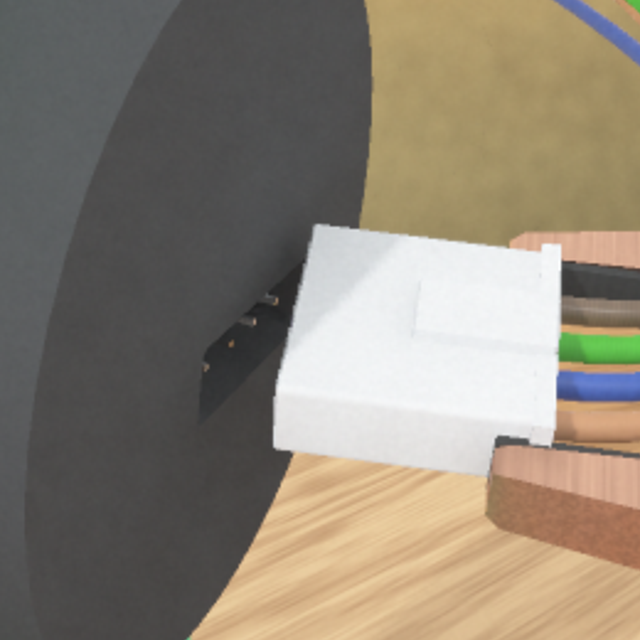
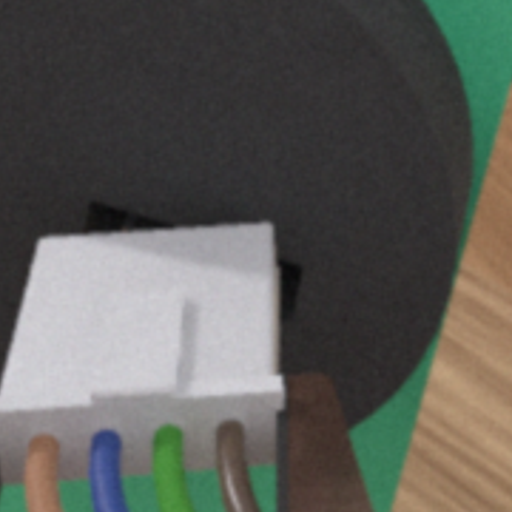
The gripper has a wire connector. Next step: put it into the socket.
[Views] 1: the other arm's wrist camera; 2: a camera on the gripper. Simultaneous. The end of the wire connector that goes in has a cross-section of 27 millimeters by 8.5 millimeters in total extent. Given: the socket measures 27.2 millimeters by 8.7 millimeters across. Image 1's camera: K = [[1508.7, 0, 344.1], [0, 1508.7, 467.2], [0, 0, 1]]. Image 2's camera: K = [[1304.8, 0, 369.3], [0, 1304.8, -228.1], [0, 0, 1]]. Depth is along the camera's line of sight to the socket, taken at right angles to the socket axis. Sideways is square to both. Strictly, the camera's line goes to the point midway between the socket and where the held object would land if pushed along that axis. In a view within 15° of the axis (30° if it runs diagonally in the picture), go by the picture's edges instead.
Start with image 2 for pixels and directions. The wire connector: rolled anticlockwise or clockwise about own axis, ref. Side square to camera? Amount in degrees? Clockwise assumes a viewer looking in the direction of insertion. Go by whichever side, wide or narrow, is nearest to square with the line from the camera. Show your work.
Across its leading end, its midline runs from (42, 268) to (275, 252)
Square to the camera, that would run from (42, 250) to (274, 269)
So it's rolled about 10° anticlockwise
=> Anticlockwise, 10°
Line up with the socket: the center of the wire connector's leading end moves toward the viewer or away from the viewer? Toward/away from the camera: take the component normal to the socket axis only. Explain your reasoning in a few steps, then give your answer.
Image 2: leading end at (159, 260), socket at (190, 261)
Image 1: leading end at (294, 331), socket at (256, 336)
Let g be the gap along the axis, d the offset away from image 2's camera, and s the offset to the right in image 2
s ≈ -3.3 mm
In image 2 it looks 1.4 mm out along the axis: 0.66 g + 0.75 d + 0.01 s = 1.4
In image 1 it looks 3.6 mm out along the axis: 0.95 g + 0.09 d + 0.31 s = 3.6
Solving: g = 5.1 mm, d = -2.6 mm
=> Away
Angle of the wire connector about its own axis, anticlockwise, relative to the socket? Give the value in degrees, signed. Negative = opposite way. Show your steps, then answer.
Across its leading end, its midline runs from (42, 268) to (275, 252)
Matched to the socket, that would run from (42, 245) to (273, 274)
So it's rolled about 13° anticlockwise
=> 13
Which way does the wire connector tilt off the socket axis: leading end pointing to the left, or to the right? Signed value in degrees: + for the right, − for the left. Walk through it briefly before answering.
Leading end at (159, 260)
20 mm back along its center line: (143, 389)
If it were straight, that would be at (92, 384)
The difference has a component of 47.3 px to the right
At about 9.81 px/mm, that's 47.3 / 9.81 = 4.8 mm
Its tail end leans asin(4.8 / 20) = 14° that way, so its leading end points to the left
=> -14
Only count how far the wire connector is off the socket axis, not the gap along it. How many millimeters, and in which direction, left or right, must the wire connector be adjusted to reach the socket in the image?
3.3 mm, right
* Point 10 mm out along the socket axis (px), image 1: (343, 362)
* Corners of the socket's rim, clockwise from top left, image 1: (203, 351), (309, 254), (300, 324), (196, 428)
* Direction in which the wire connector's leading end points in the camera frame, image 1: [-0.99, -0.13, 0.04]
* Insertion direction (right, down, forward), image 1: [-0.93, -0.29, 0.24]
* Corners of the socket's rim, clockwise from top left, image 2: (89, 199), (304, 266), (290, 324), (79, 257)
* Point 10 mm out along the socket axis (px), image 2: (161, 317)
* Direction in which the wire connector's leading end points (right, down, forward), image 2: [-0.07, -0.30, 0.95]
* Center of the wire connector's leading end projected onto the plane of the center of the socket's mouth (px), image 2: (174, 233)
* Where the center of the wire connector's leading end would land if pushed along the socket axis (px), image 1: (248, 318)
